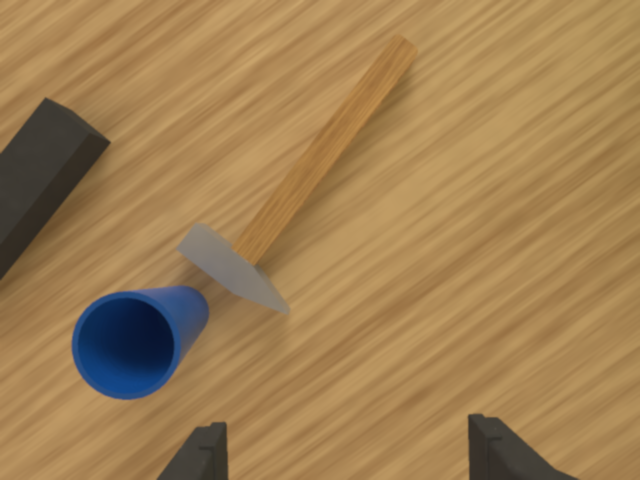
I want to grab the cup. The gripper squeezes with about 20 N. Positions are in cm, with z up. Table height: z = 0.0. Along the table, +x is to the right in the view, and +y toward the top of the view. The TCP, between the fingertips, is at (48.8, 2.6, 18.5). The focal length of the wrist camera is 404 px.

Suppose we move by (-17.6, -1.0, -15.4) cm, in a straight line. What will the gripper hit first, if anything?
The cup
